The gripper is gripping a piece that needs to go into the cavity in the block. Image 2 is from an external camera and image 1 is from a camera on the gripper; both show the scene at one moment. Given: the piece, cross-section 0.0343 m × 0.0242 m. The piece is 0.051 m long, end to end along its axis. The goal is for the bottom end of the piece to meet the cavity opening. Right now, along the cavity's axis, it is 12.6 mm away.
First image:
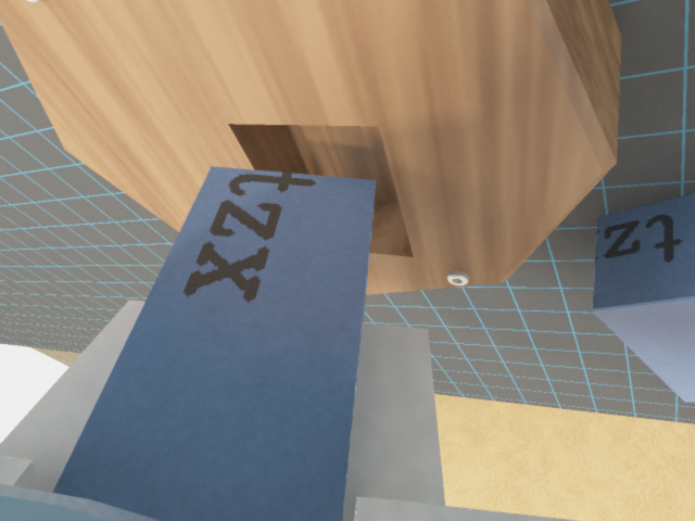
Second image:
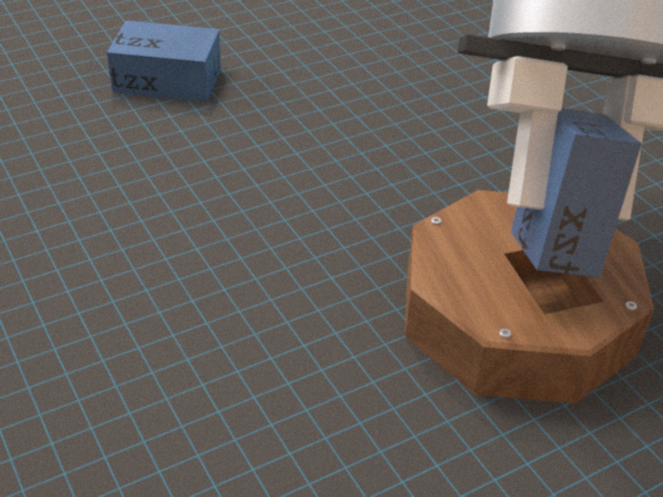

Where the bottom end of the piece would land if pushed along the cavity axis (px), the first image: (318, 197)

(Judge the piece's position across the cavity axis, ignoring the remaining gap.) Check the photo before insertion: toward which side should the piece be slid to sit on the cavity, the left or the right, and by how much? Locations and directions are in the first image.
The right, 2.0 mm

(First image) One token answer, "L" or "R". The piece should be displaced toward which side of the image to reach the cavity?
R
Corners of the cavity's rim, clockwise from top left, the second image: (503, 253), (560, 242), (604, 301), (544, 314)

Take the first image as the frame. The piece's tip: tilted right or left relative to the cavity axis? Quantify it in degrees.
Left, 4.7°
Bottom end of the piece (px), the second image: (553, 254)

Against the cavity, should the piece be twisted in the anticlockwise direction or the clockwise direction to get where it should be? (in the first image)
anticlockwise

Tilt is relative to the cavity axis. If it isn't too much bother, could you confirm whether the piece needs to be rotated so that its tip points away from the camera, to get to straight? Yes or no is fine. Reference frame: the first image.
No

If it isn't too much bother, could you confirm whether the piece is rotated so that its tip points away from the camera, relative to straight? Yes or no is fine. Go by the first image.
Yes
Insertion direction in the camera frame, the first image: [0.26, -0.84, 0.47]
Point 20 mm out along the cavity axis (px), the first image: (296, 296)
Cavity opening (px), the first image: (330, 197)
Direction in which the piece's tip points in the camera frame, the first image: [0.10, -0.69, 0.72]

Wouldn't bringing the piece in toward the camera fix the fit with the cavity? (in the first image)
Yes

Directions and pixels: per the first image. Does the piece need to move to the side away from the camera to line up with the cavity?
No
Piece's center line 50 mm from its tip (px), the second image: (590, 127)
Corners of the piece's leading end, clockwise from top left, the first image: (212, 164), (376, 178), (363, 329), (236, 316)
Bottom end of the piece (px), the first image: (296, 257)
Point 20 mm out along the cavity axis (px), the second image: (562, 237)
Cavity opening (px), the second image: (552, 277)
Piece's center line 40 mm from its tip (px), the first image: (240, 494)
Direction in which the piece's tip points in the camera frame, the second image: [-0.17, 0.90, 0.39]
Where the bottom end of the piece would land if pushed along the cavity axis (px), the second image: (547, 278)

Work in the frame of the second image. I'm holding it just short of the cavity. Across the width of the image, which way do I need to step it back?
To the right.

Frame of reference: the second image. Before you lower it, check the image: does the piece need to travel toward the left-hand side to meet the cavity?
No
